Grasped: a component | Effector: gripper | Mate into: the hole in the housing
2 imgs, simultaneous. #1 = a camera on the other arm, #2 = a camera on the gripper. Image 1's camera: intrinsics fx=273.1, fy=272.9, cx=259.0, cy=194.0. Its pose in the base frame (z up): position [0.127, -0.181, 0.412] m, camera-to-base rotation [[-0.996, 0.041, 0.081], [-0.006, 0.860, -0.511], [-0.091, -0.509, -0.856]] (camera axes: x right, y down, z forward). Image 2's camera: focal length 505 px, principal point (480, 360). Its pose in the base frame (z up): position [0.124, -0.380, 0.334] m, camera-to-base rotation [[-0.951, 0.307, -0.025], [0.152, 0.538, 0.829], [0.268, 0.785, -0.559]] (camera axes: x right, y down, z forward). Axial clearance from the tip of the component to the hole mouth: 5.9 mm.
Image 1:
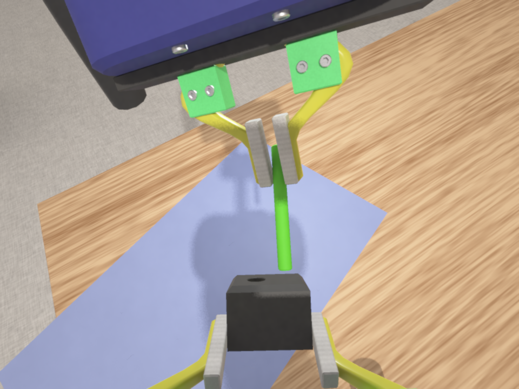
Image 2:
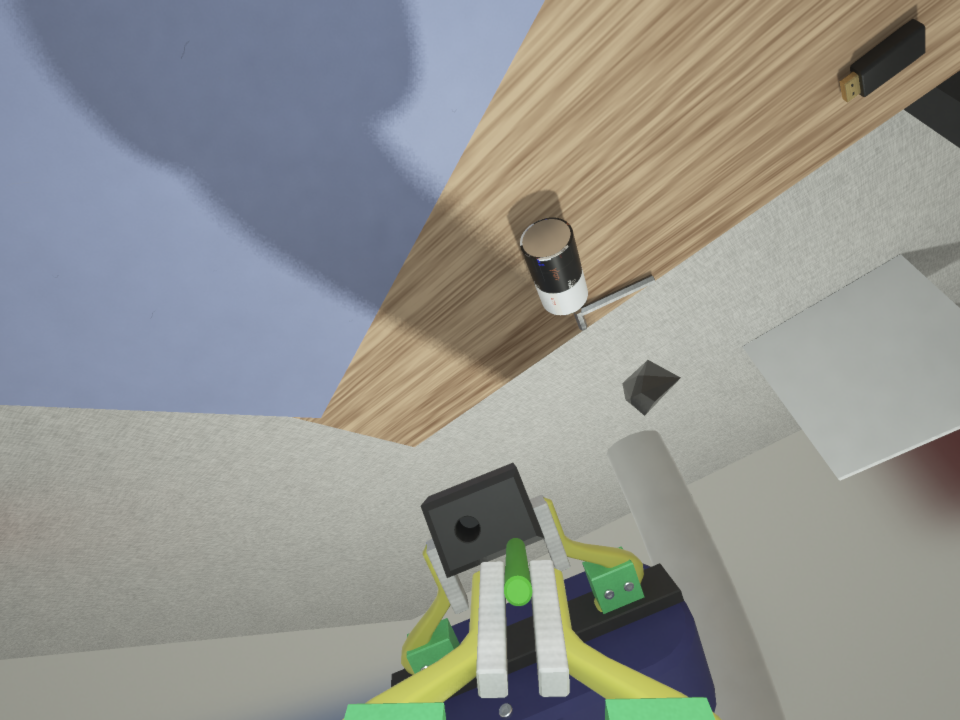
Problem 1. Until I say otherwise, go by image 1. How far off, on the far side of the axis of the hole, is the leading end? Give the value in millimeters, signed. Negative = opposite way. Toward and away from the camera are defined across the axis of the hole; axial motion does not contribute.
-10
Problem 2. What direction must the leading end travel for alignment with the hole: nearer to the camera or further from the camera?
Further
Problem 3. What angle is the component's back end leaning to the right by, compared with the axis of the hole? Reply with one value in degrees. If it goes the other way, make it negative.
-1.2
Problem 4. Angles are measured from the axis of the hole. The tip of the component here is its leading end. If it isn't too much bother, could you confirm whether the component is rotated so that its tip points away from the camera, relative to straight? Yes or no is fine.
No
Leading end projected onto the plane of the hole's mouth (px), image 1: (285, 284)
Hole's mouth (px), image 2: (467, 529)
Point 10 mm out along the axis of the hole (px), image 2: (466, 536)
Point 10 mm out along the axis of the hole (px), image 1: (255, 257)
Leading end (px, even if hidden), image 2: (515, 547)
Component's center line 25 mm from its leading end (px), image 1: (281, 211)
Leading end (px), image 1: (285, 270)
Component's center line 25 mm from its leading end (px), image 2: (516, 563)
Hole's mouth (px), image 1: (256, 279)
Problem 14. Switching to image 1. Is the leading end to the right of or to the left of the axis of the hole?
Right
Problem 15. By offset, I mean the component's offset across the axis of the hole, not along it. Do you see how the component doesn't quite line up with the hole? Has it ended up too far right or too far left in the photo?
It's ended up too far right.
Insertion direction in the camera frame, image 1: [0.03, 1.00, -0.07]
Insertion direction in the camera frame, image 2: [0.01, 0.13, 0.99]
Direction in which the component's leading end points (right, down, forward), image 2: [0.06, 0.20, 0.98]
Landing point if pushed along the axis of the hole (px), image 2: (514, 543)
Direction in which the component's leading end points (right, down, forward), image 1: [0.05, 0.99, -0.15]
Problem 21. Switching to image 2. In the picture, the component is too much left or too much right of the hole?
Too much right
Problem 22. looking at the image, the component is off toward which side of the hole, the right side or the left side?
the right side
